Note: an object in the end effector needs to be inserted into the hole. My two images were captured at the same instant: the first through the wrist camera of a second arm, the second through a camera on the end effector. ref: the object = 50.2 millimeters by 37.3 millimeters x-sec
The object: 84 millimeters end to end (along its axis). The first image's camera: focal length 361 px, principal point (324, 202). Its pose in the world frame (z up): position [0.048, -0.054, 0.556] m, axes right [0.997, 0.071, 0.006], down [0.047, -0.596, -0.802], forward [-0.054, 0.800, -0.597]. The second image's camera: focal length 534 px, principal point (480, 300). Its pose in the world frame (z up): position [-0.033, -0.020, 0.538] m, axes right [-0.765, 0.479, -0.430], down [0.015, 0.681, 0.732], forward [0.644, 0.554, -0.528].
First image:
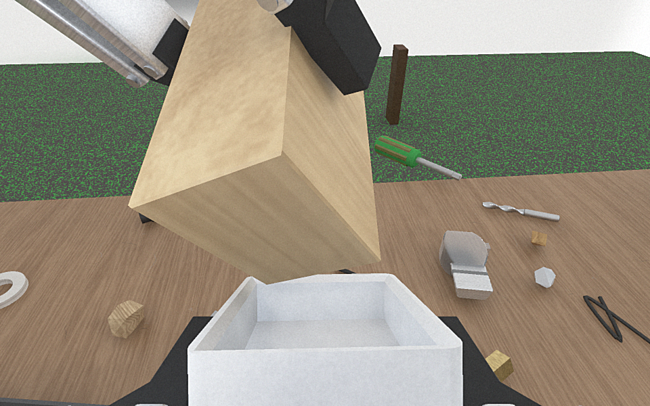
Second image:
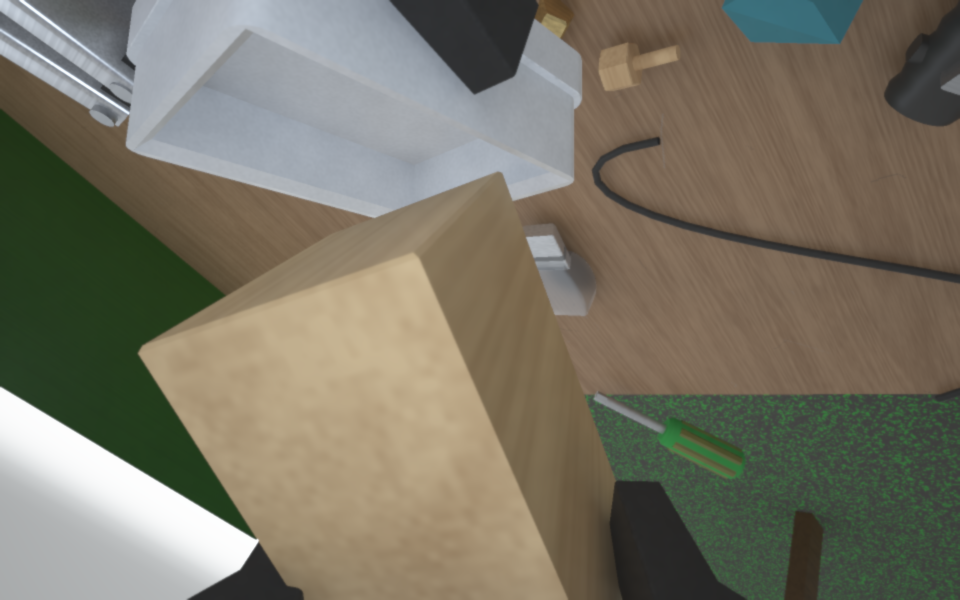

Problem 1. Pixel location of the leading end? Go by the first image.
(271, 238)
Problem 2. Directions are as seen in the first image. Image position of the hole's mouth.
(322, 300)
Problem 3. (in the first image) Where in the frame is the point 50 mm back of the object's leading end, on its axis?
(283, 97)
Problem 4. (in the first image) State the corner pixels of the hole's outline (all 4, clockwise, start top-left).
(256, 277), (384, 275), (442, 340), (208, 346)
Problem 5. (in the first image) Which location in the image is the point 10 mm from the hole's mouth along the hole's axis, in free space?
(322, 261)
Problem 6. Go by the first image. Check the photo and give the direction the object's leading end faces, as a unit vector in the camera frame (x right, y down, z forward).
[0.01, 0.83, -0.55]
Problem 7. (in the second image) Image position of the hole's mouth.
(362, 166)
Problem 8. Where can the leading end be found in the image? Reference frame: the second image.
(357, 240)
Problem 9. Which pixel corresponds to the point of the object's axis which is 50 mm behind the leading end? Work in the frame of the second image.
(480, 502)
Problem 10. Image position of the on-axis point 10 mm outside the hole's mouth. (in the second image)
(359, 220)
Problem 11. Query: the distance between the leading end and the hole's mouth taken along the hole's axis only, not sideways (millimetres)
17.0 mm
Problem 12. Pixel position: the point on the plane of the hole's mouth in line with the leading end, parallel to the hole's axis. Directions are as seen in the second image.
(364, 131)
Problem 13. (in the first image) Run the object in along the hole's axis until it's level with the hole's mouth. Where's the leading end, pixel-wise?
(272, 310)
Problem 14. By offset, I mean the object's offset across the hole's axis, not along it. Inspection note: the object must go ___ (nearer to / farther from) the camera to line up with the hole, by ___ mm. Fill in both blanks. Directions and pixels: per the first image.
Farther from, 7.0 mm
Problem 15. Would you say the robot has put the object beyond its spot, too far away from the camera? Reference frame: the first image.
No
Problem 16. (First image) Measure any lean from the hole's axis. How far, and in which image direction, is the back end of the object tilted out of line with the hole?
2° to the right
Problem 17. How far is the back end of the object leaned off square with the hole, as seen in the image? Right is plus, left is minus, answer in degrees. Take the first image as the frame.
2°
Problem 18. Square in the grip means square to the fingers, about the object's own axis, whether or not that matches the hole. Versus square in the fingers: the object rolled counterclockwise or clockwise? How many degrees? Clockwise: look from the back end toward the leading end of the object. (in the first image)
Counterclockwise, 11°
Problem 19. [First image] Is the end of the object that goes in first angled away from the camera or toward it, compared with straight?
toward
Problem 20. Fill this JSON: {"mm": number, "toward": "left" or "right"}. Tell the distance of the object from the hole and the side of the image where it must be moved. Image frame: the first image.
{"mm": 12.5, "toward": "right"}
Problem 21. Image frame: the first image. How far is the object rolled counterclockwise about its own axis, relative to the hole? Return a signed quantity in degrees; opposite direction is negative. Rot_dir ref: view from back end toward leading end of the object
-28
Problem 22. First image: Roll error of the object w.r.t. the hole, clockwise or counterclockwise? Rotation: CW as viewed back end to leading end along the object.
Clockwise
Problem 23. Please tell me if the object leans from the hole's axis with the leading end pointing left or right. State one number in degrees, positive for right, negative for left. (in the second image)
-28
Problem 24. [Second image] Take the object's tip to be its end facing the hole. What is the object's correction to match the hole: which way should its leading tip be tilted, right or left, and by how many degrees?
Right, 28 degrees
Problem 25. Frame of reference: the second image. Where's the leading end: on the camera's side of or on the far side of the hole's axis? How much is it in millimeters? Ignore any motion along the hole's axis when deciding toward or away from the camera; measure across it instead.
Camera's side, 14.3 mm
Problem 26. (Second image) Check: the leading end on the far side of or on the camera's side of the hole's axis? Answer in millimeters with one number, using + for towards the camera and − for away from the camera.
+14.3
